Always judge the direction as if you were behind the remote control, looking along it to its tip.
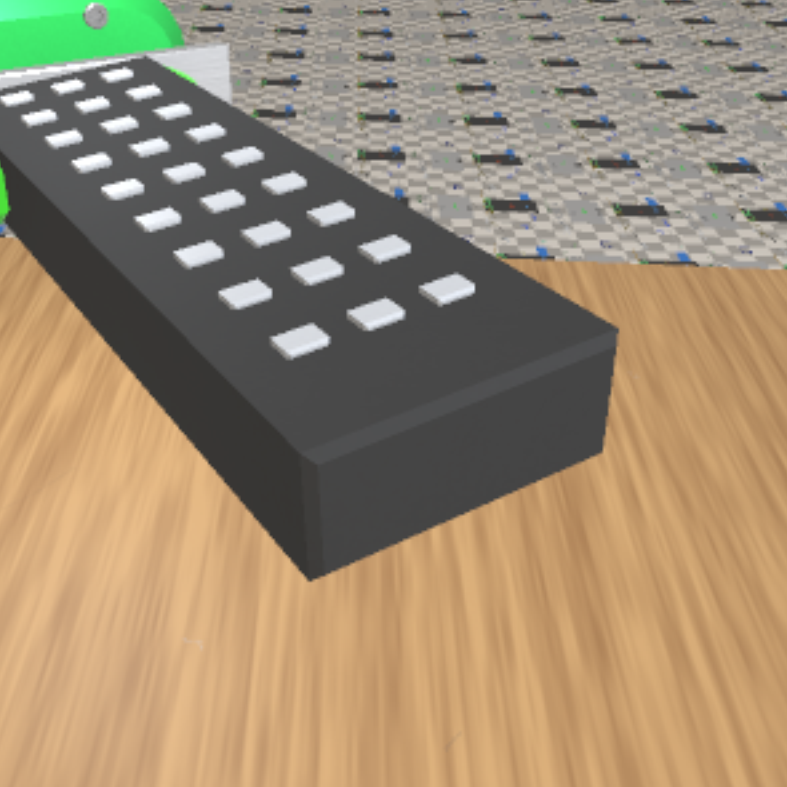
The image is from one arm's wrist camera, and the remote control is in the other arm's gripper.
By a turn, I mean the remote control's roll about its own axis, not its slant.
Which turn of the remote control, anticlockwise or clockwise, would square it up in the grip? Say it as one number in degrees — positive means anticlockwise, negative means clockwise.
+5
